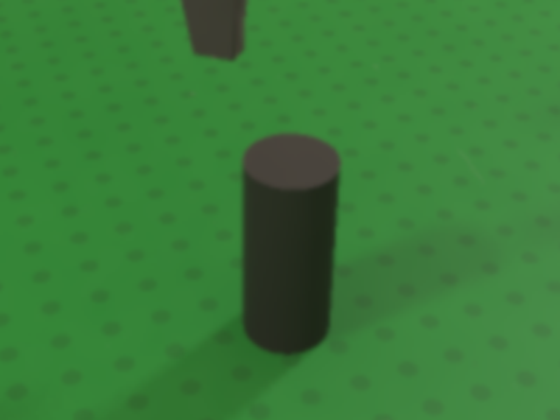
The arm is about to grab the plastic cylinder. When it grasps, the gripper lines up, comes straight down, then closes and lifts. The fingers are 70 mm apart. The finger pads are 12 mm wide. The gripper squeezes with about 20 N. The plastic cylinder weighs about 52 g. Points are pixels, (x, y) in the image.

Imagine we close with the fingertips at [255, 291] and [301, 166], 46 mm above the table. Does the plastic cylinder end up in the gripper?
Yes.
